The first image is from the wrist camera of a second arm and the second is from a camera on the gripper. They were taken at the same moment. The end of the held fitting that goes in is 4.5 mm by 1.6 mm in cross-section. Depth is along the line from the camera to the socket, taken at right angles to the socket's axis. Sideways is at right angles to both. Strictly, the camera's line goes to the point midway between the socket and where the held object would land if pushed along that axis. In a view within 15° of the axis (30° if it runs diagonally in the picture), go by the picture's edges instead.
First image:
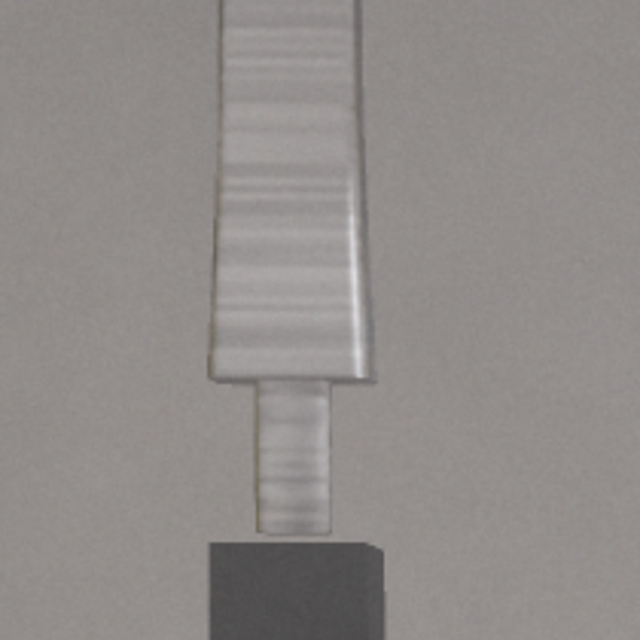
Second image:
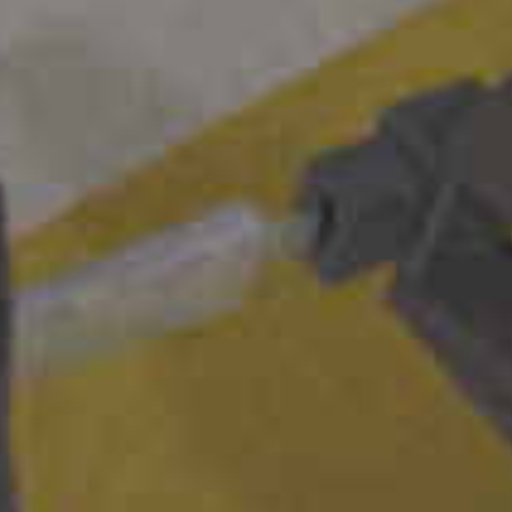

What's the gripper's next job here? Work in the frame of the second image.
It's lined up and straight, so push it straight in.
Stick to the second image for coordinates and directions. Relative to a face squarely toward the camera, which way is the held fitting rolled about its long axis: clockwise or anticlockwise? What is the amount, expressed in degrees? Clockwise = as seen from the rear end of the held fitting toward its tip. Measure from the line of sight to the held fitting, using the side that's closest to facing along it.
Hard to tell from this view: somewhere between 25° anticlockwise and 60° anticlockwise. A closer look or another angle would help.
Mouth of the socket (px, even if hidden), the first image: (298, 546)
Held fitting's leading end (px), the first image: (293, 533)
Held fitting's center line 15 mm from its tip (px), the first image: (292, 273)
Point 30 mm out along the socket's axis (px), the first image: (292, 24)
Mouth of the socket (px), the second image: (319, 222)
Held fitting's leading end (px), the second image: (312, 226)
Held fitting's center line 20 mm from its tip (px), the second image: (138, 292)
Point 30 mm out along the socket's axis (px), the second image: (45, 325)
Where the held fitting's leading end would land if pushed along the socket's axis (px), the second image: (318, 224)
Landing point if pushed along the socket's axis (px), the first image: (294, 546)
